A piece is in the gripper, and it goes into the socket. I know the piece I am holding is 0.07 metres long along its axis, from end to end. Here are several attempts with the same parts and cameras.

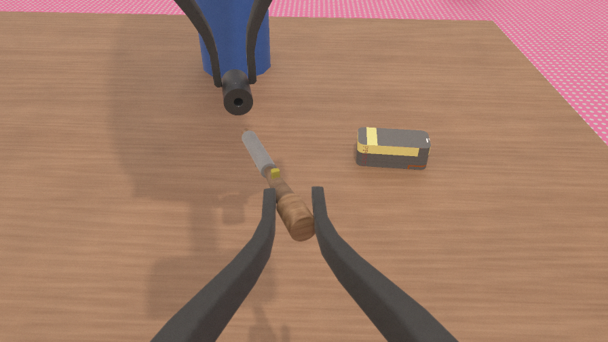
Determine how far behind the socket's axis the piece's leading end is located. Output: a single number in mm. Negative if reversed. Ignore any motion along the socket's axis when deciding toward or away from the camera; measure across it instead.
+1
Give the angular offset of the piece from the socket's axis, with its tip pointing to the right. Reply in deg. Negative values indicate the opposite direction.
-10.1
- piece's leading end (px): [245, 131]
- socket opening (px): [238, 102]
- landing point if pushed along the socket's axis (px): [240, 103]
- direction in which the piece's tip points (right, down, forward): [-0.35, -0.49, 0.80]

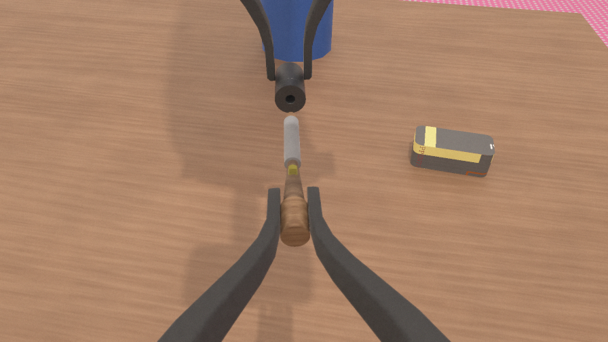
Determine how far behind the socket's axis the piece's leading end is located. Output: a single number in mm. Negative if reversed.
0
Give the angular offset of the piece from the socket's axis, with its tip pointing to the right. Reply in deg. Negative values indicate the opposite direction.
0.0
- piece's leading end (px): [290, 115]
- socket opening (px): [290, 99]
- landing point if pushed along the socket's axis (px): [290, 99]
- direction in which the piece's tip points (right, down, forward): [-0.04, -0.62, 0.78]

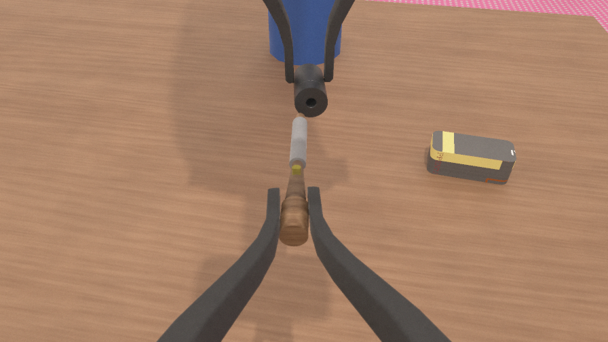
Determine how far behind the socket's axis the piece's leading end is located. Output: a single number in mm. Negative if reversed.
+5
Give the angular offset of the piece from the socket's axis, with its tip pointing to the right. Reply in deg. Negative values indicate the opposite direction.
+3.7
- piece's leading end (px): [300, 116]
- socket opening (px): [311, 102]
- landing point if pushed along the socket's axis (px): [300, 115]
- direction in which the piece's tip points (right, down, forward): [0.02, -0.61, 0.79]

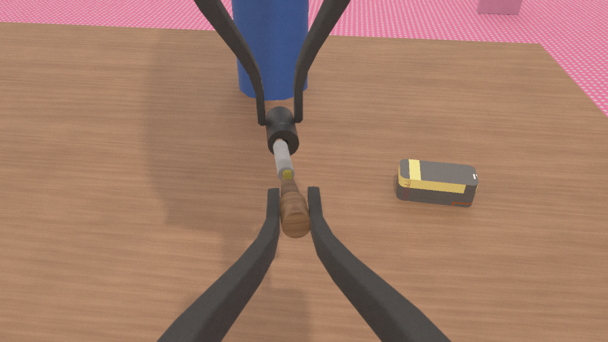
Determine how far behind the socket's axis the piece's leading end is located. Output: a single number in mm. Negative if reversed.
-2
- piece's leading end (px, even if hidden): [279, 142]
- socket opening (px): [283, 144]
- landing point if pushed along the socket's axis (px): [279, 140]
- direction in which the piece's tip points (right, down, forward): [-0.12, -0.41, 0.90]

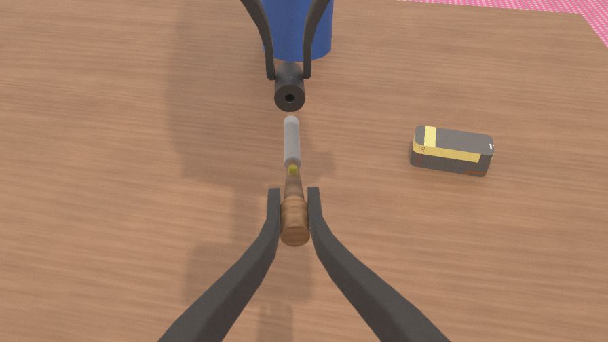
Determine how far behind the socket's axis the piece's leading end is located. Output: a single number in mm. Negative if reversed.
0
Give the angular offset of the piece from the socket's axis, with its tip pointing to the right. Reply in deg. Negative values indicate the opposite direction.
-0.1
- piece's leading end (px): [290, 115]
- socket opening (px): [289, 98]
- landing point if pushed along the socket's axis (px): [290, 98]
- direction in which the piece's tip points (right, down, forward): [-0.04, -0.62, 0.78]

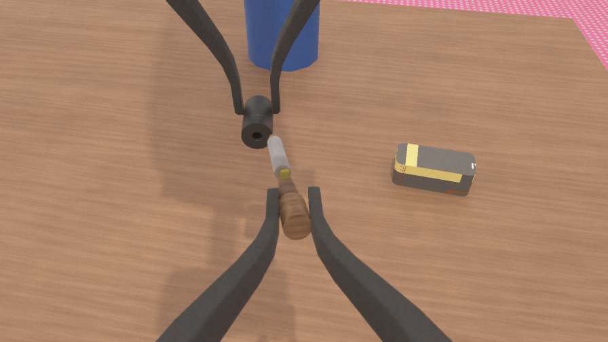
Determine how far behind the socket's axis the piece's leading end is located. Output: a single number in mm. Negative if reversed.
-2
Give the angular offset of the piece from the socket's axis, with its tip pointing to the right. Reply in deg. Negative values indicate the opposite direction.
-6.0
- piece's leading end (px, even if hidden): [273, 137]
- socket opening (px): [257, 136]
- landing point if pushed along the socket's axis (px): [273, 133]
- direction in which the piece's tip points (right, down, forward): [-0.17, -0.45, 0.88]

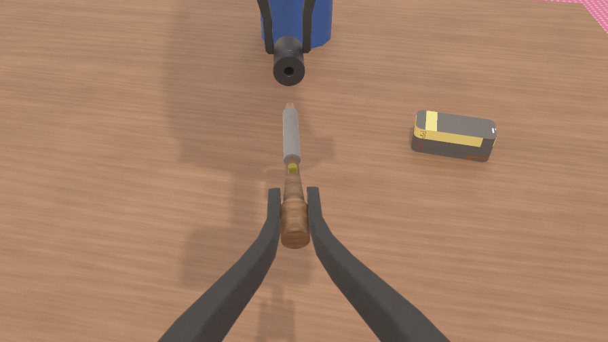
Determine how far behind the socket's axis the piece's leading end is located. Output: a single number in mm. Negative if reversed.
+7
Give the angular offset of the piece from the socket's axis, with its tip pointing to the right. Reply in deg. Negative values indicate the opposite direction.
-0.3
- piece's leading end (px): [289, 105]
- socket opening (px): [289, 71]
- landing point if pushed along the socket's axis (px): [289, 85]
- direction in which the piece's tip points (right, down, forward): [-0.05, -0.69, 0.72]

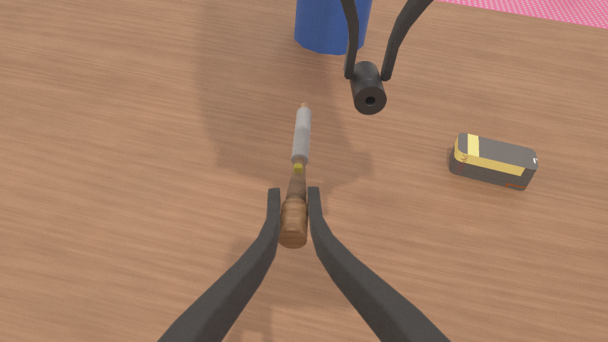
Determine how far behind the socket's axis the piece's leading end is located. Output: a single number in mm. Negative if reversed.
-6
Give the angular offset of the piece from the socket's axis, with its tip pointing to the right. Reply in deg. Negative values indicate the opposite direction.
+4.5
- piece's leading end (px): [305, 105]
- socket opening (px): [370, 101]
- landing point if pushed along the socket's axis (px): [304, 99]
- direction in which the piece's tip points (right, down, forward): [0.06, -0.69, 0.72]
